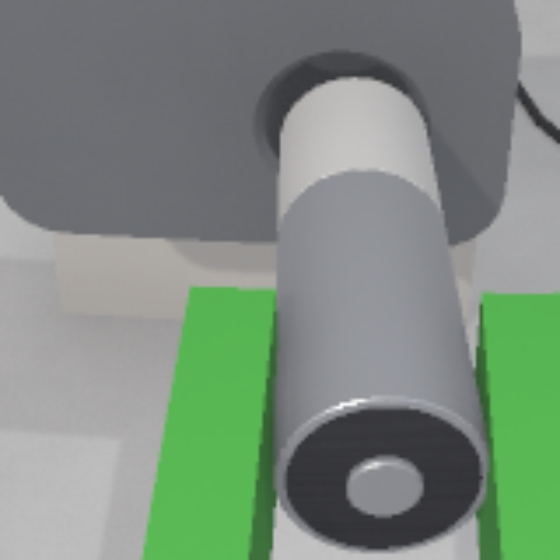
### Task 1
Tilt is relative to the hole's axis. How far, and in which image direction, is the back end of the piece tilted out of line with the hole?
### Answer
2° to the right
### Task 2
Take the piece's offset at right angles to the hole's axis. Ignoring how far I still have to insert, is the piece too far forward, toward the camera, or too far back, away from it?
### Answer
It's too far back.
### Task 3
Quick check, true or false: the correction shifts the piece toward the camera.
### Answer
True
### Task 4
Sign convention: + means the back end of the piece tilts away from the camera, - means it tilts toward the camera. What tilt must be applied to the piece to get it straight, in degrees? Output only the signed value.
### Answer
+4
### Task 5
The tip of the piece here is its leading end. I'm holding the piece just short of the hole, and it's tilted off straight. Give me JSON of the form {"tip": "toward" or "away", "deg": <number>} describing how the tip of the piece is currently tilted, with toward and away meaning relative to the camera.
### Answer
{"tip": "away", "deg": 4}
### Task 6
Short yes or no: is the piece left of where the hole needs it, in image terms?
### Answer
No
